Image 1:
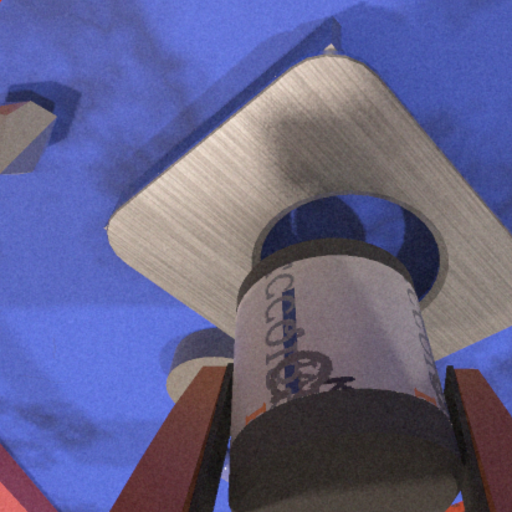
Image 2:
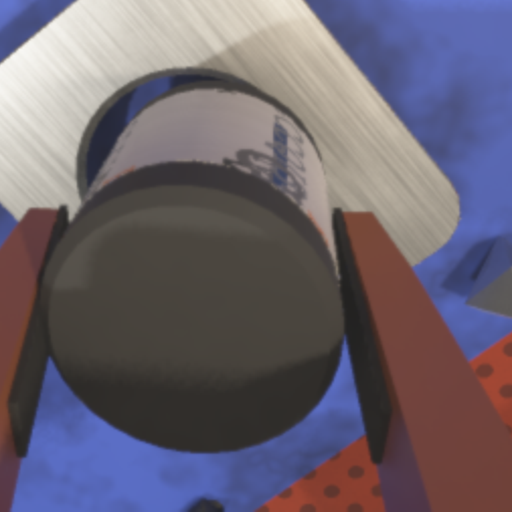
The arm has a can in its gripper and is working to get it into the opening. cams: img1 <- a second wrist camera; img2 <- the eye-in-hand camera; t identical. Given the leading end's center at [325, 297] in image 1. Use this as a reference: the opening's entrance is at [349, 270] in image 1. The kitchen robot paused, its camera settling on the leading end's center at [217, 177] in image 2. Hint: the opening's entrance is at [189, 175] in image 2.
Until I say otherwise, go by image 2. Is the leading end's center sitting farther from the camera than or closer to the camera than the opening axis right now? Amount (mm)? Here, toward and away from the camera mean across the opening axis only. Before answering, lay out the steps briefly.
Image 2: leading end at [217, 177], opening at [189, 175]
Image 1: leading end at [325, 297], opening at [349, 270]
Let g be the gap along the axis, d the offset away from image 2's camera, and s the offset to the right in image 2
s ≈ 5.9 mm
In image 2 it looks 0.2 mm out along the axis: 0.45 g + 0.89 d - 0.04 s = 0.2
In image 1 it looks 6.8 mm out along the axis: 0.69 g - 0.72 d - 0.01 s = 6.8
Solving: g = 6.8 mm, d = -3.0 mm
Answer: 3.0 mm closer
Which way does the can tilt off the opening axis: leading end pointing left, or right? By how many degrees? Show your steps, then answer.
Leading end at [217, 177]
50 mm back along its center line: [185, 335]
If it were straight, that would be at [225, 345]
The difference has a component of 39.5 px left
At about 7.24 px/mm, that's 39.5 / 7.24 = 5.5 mm
Its tail end leans asin(5.5 / 50) = 6° that way, so its leading end points right
Answer: 6° right
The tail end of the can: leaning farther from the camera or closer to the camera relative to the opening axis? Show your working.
Leading end at [217, 177]
50 mm back along its center line: [185, 335]
If it were straight, that would be at [225, 345]
The difference has a component of 8.8 px closer to the camera
At about 6.12 px/mm, that's 8.8 / 6.12 = 1.4 mm
Its tail end leans asin(1.4 / 50) = 2° that way, so its leading end points farther from the camera
Answer: closer
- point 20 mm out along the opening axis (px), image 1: [350, 331]
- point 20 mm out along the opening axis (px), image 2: [187, 223]
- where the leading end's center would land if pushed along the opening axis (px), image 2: [217, 162]
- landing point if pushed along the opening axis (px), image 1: [326, 278]
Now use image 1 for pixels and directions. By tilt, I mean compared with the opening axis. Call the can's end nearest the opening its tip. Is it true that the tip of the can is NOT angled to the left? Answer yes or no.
no
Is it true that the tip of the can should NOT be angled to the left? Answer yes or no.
yes
